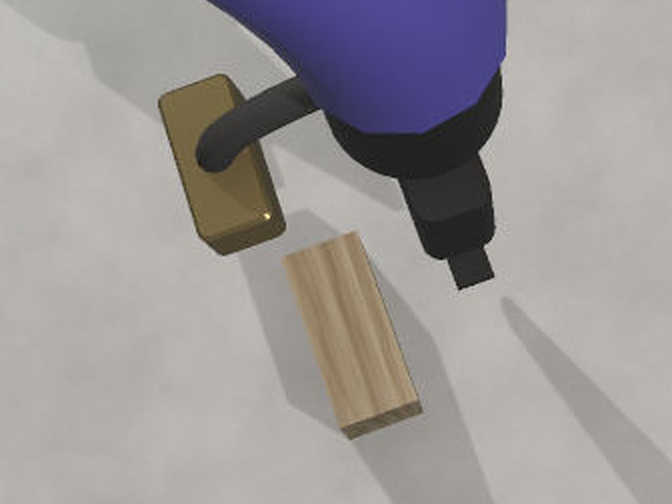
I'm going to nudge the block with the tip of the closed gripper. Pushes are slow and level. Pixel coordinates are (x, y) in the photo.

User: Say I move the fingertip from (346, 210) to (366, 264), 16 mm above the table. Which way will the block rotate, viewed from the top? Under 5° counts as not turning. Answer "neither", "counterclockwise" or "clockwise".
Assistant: clockwise
